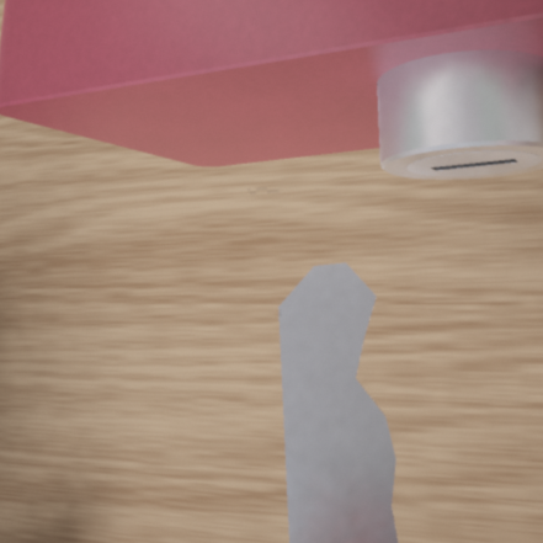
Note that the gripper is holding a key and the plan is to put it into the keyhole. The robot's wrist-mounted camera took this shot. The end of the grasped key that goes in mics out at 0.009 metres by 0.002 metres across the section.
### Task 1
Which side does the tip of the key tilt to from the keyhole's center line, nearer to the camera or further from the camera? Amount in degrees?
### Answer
4° further
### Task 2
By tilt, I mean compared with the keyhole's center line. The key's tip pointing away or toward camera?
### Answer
away
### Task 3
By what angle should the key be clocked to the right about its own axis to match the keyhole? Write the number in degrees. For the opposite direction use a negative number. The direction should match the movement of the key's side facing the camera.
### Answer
-22
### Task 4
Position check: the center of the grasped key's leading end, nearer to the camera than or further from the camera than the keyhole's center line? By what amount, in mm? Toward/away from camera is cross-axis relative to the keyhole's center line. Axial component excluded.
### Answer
14.6 mm nearer
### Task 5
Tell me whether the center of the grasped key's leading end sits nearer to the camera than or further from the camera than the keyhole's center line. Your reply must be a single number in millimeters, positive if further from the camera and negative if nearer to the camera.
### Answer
-14.6
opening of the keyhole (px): (474, 164)
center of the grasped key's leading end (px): (330, 265)
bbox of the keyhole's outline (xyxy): [429, 158, 518, 170]
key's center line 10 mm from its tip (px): (339, 390)
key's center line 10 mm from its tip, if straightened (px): (332, 390)
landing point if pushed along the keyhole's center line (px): (328, 143)
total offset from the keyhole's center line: 20.5 mm
